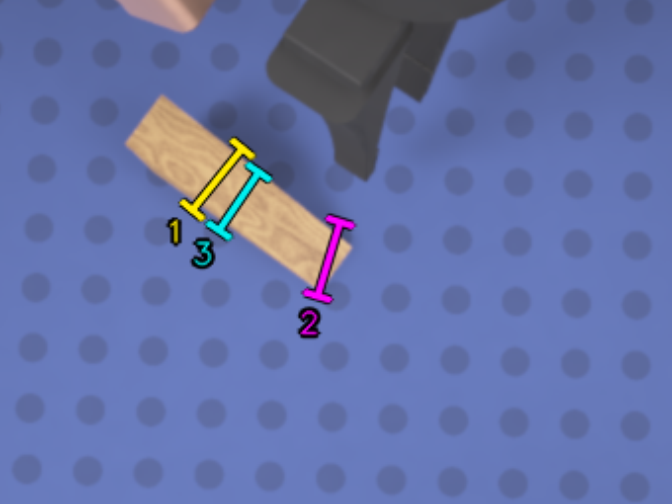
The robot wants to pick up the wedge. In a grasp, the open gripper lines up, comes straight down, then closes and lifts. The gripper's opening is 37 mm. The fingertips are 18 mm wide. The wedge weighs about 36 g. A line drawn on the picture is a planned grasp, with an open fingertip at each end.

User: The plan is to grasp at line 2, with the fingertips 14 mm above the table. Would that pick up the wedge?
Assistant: No
